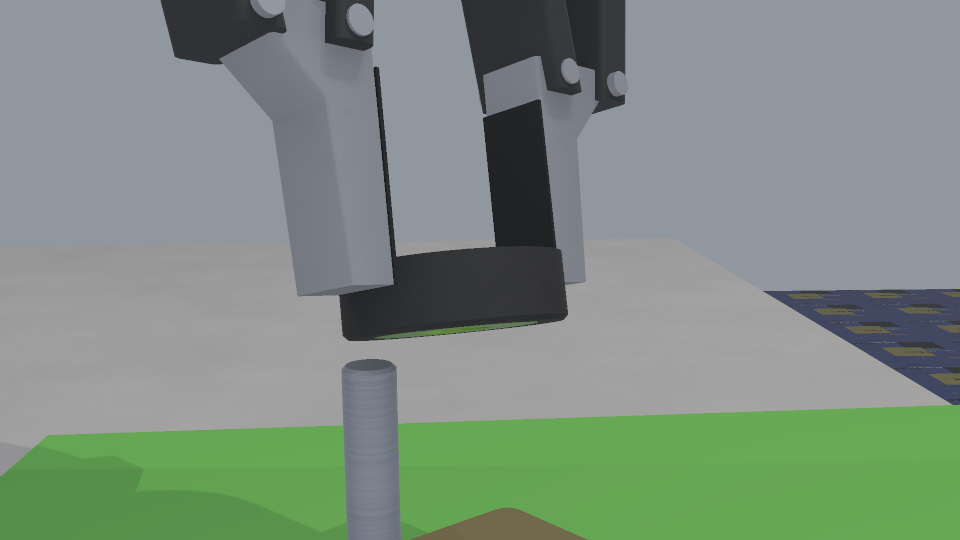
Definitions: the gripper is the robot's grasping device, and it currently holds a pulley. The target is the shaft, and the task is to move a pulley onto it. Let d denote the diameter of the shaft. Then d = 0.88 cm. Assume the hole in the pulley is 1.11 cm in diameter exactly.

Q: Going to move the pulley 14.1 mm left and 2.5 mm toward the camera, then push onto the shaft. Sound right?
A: No. Tilt the pulley's top 4° right and 14° toward the camera, pivoting on its lower end. Then make that move, and slide it straight on.

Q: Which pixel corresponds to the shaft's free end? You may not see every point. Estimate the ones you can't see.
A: (368, 364)

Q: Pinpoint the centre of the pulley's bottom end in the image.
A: (456, 330)

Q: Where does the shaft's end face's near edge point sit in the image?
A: (368, 370)

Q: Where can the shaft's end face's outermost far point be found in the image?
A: (369, 359)

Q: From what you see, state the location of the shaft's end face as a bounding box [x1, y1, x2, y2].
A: [345, 359, 392, 370]

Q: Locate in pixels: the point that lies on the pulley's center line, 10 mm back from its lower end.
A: (450, 269)

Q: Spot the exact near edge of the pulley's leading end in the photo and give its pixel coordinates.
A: (459, 325)

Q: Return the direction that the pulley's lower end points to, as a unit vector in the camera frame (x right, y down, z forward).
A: [0.10, 0.99, -0.09]

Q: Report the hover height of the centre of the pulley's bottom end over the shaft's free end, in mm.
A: 4.6

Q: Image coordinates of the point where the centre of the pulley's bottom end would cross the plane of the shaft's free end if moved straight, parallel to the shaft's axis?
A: (456, 358)
